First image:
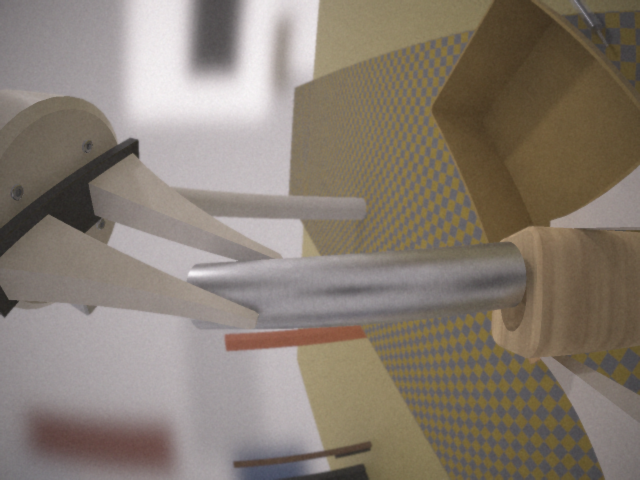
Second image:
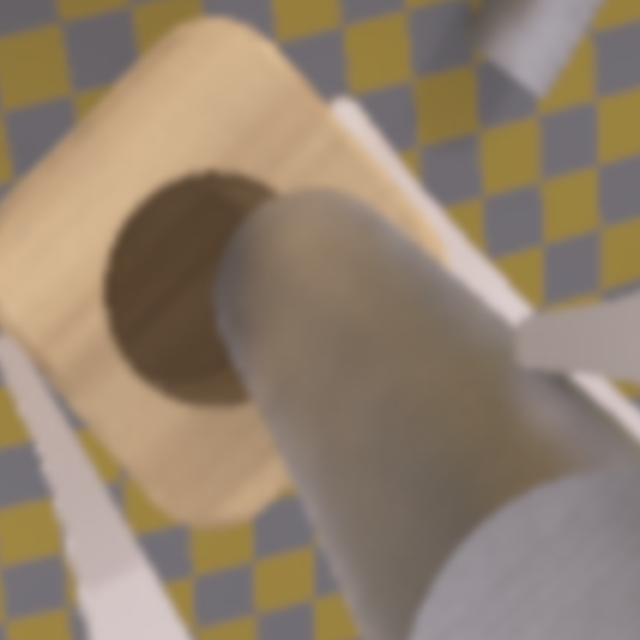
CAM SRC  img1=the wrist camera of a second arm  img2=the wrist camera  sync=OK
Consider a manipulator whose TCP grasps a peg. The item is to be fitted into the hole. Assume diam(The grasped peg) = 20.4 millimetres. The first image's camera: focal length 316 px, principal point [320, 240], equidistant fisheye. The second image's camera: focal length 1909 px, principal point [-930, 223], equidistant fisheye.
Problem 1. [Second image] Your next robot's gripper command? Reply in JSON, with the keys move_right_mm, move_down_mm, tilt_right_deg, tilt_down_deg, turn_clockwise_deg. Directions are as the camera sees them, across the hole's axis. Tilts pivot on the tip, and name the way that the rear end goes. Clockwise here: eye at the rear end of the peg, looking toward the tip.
{"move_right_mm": -9.7, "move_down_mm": -0.3, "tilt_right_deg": 0, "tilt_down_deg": -10, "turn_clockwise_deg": 0}

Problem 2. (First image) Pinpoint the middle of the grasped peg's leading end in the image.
[509, 274]

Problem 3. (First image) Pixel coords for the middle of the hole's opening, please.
[512, 296]

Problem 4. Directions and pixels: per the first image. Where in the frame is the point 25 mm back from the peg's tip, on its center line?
[435, 282]

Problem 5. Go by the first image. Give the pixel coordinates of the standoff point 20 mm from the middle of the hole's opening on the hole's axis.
[456, 296]

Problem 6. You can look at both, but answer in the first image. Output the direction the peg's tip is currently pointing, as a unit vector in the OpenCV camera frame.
[1.00, -0.07, -0.07]

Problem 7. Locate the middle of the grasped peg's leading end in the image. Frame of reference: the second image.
[314, 293]

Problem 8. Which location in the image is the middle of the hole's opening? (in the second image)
[215, 289]

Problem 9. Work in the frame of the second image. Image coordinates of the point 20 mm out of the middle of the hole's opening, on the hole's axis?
[241, 294]

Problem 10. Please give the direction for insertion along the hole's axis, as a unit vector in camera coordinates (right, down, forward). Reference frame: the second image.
[0.46, 0.01, 0.89]

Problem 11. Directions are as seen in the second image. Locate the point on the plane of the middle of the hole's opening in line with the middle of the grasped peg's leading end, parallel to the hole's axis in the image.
[307, 292]

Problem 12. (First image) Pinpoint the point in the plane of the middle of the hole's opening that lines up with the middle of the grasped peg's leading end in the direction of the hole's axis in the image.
[520, 274]
